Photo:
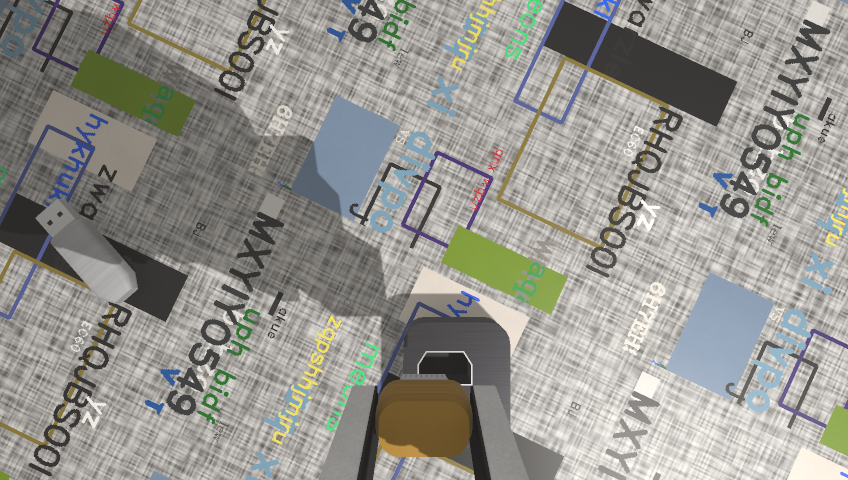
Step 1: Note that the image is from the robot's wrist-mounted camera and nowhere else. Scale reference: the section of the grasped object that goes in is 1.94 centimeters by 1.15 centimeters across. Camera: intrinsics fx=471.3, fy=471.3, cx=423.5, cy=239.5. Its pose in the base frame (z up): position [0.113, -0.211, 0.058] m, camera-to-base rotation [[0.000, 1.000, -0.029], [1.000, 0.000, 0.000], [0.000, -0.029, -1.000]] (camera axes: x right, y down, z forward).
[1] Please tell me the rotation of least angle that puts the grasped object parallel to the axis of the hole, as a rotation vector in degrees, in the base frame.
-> [0, 0, 0]
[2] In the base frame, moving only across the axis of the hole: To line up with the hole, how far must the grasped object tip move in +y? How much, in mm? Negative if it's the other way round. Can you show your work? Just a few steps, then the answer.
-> Move right ≈ 8.0 mm, along [0.00, 1.00, 0.00]
Move down in the image ≈ -1.2 mm, along [1.00, 0.00, 0.00]
y: 8.0 × 1.0 + -1.2 × 0.0 = 8.0 mm
Final answer: 8.0
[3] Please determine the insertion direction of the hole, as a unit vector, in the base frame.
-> [0.00, 0.00, -1.00]
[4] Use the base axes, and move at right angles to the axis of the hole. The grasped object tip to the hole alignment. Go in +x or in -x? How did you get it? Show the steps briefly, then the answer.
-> Move right ≈ 8.0 mm, along [0.00, 1.00, 0.00]
Move down in the image ≈ -1.2 mm, along [1.00, 0.00, 0.00]
x: 8.0 × 0.0 + -1.2 × 1.0 = -1.2 mm
Final answer: -x
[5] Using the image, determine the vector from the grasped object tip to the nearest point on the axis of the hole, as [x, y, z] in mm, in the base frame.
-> [-1.2, 8.0, 0.0]
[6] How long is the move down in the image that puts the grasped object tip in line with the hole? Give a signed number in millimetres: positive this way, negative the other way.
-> -1.2
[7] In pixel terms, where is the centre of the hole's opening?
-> (445, 368)
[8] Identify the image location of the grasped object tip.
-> (424, 391)
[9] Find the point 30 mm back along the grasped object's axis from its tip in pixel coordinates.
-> (424, 425)
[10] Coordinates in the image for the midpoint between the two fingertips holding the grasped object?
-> (423, 412)
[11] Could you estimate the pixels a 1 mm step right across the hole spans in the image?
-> 2.6
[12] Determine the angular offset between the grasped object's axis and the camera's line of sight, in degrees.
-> 16°
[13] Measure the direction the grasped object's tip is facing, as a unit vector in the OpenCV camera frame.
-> [0.00, 0.03, 1.00]
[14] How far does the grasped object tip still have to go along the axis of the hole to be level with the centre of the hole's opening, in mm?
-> Hard to tell from nearly end-on: roughly 14 to 33 mm. A look from the side would settle it.
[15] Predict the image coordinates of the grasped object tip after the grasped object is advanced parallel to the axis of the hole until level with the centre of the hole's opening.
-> (423, 371)
